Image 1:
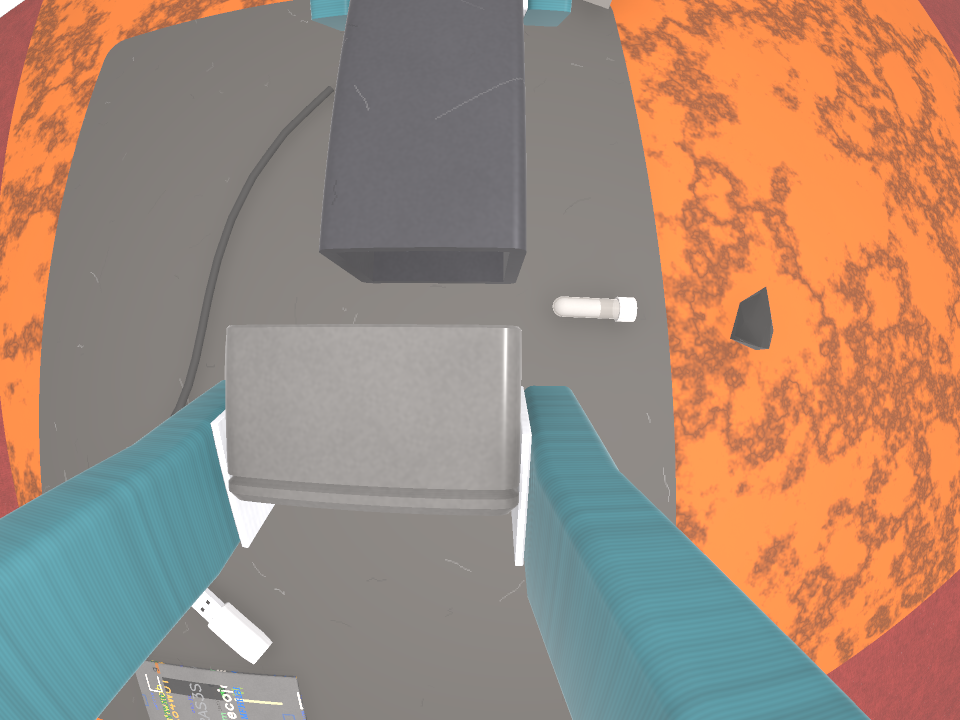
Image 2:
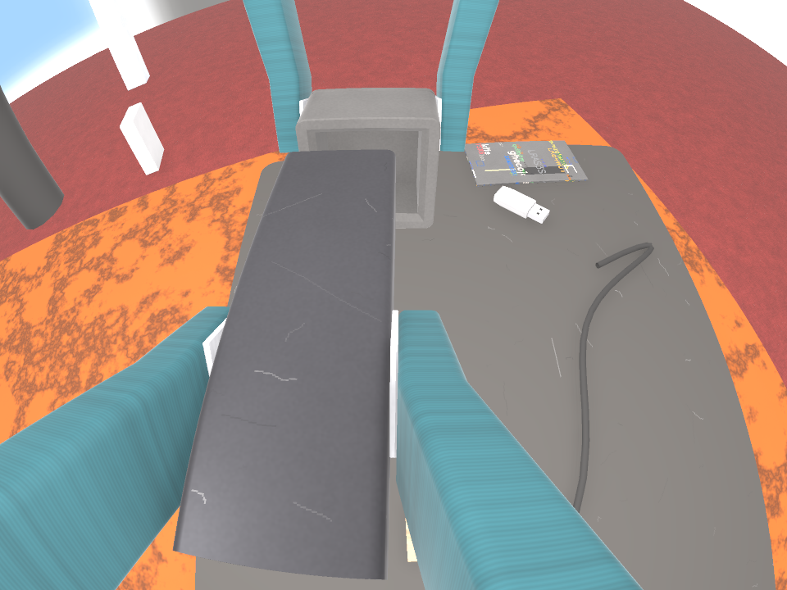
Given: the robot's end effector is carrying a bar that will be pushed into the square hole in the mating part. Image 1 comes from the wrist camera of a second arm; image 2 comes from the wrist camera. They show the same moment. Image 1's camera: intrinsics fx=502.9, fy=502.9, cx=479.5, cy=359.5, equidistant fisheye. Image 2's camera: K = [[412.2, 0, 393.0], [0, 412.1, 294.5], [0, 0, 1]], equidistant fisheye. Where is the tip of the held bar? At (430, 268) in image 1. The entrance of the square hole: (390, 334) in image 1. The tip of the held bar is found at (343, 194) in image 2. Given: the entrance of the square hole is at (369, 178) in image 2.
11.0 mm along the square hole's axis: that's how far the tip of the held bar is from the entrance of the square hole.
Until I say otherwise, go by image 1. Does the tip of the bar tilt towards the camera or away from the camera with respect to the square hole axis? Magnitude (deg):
0°

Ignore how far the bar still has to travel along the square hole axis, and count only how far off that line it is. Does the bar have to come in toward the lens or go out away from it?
out

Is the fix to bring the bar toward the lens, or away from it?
Away from the lens, 2.7 mm.

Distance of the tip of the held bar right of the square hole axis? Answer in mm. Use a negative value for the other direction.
6.5

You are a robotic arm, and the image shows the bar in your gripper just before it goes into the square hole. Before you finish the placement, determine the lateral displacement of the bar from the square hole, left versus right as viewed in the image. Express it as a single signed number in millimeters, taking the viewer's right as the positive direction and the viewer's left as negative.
+6.5 mm

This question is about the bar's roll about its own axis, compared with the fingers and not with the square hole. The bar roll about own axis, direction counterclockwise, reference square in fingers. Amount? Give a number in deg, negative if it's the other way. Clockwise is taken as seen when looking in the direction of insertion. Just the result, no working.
0

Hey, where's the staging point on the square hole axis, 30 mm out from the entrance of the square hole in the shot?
(396, 167)

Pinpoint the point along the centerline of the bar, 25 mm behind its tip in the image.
(435, 132)

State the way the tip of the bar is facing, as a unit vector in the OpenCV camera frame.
[-0.02, 1.00, -0.01]

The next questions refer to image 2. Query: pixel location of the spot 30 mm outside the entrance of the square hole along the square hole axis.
(362, 244)

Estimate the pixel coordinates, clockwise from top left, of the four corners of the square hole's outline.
(313, 135), (422, 134), (418, 217), (325, 217)

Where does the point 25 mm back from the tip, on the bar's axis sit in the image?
(332, 255)

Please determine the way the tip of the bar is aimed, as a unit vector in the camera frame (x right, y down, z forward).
[0.02, -0.77, 0.64]

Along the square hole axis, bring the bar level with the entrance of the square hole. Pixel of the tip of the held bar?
(347, 173)

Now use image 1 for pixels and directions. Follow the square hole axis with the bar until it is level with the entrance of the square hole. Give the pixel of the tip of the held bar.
(428, 334)
